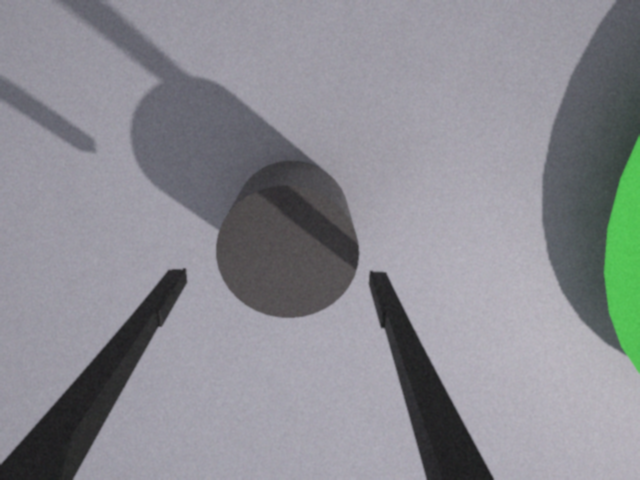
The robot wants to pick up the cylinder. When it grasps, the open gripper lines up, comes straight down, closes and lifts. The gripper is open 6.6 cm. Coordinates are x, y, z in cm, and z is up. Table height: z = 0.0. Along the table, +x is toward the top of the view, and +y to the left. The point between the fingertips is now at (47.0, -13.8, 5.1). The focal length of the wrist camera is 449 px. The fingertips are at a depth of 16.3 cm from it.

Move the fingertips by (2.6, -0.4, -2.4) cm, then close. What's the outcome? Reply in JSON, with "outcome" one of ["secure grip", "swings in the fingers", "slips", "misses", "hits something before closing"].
{"outcome": "slips"}

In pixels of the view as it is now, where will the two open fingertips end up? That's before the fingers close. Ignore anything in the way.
(205, 188) and (373, 191)

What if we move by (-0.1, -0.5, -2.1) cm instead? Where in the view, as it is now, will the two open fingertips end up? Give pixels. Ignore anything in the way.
(213, 254) and (375, 256)

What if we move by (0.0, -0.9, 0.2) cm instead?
(211, 277) and (395, 279)
